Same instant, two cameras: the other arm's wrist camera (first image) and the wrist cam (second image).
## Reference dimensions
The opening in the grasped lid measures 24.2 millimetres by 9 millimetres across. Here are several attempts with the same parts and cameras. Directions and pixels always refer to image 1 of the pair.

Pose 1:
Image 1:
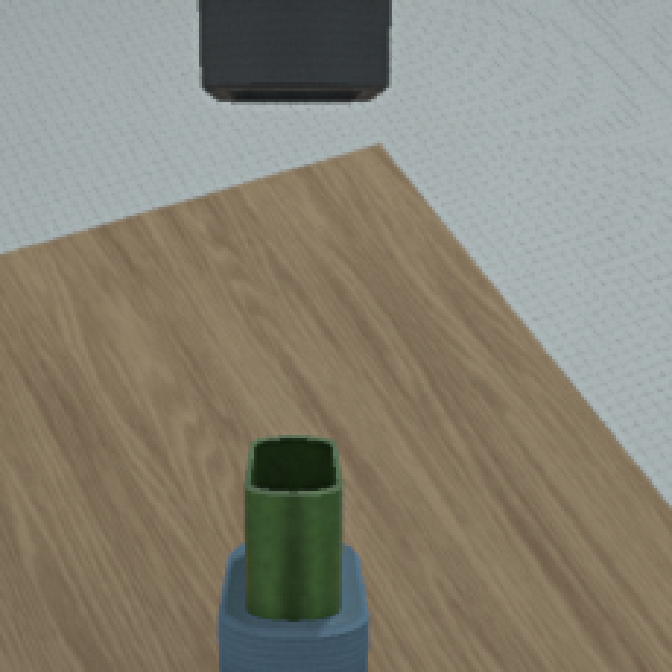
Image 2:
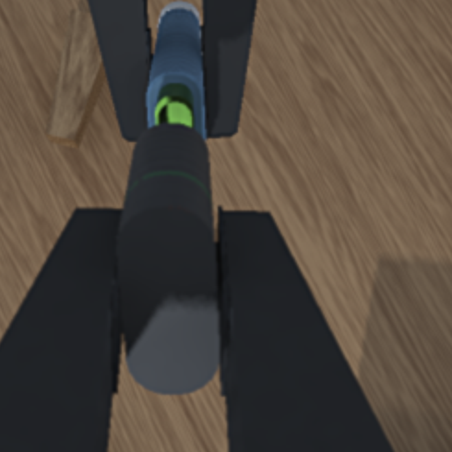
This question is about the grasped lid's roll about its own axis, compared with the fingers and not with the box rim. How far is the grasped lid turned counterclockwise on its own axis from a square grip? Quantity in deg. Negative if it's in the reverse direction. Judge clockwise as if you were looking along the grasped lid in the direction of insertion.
4.0

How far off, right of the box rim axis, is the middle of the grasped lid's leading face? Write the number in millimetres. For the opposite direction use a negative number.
0.1

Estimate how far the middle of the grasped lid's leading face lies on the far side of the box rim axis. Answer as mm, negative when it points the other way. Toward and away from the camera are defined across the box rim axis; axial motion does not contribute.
-0.7

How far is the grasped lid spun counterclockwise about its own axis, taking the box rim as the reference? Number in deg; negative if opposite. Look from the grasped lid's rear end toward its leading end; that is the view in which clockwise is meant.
0.0

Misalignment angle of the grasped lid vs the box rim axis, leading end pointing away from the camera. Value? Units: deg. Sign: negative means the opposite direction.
0.0

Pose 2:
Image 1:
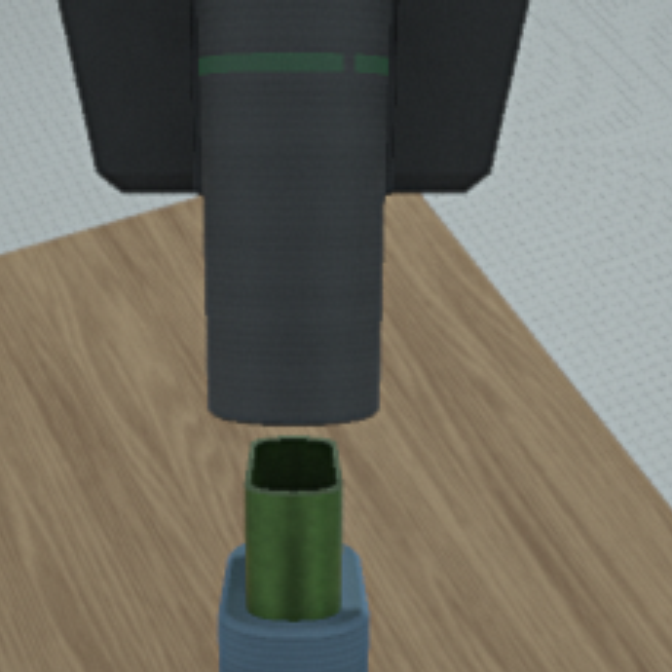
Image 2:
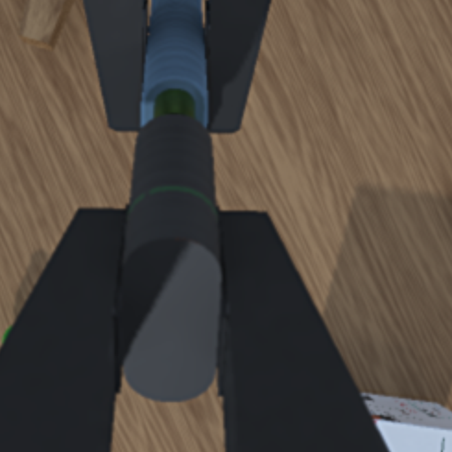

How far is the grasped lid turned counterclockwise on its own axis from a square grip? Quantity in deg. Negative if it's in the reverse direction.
0.0

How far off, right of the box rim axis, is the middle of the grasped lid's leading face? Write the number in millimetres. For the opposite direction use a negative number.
0.0

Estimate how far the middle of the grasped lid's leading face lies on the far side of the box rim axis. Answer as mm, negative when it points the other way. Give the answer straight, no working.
0.0

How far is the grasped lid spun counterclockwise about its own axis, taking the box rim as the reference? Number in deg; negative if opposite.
0.0

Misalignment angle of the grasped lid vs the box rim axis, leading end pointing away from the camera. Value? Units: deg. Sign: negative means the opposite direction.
0.0

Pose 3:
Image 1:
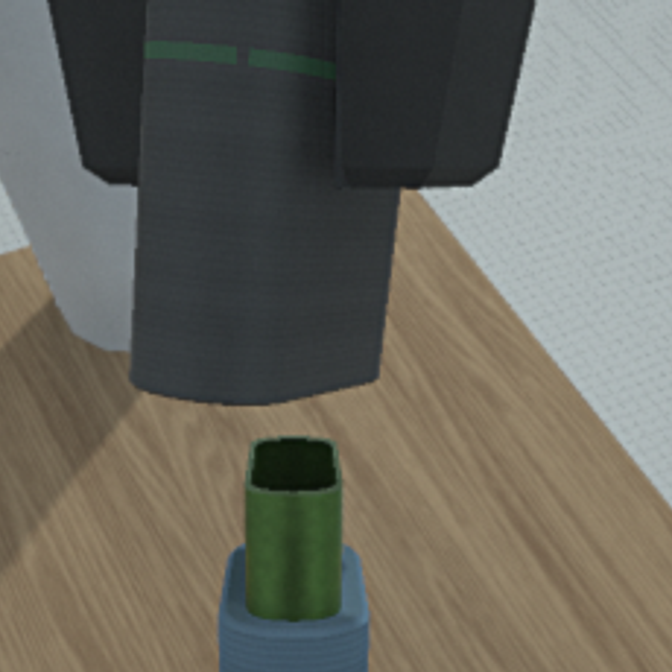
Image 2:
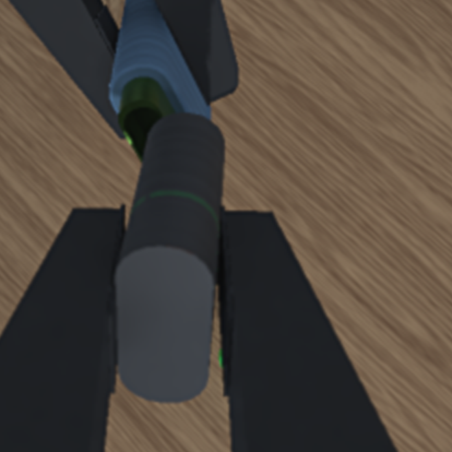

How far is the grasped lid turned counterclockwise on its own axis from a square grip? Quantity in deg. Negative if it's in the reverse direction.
0.1

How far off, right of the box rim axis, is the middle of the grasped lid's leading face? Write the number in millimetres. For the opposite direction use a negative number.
-2.5

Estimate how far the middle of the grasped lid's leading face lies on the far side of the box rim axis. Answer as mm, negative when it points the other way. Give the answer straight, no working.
3.8

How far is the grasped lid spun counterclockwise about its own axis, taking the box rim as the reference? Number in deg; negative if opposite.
-27.6

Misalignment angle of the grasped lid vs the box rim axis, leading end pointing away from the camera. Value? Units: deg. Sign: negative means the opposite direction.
0.0
